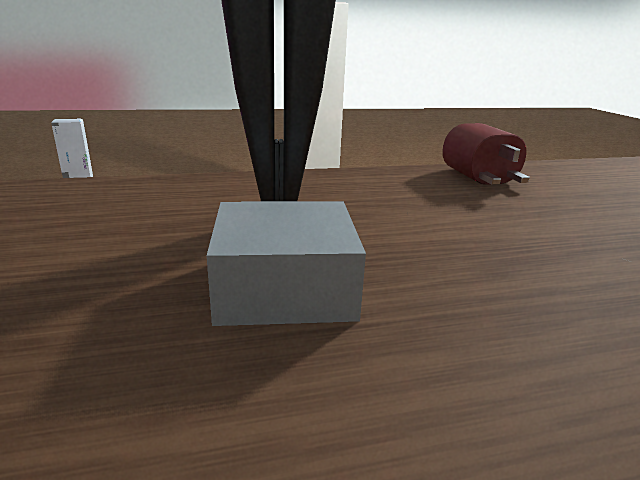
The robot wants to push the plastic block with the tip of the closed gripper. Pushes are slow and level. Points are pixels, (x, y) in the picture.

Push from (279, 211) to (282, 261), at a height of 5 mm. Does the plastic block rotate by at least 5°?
No.
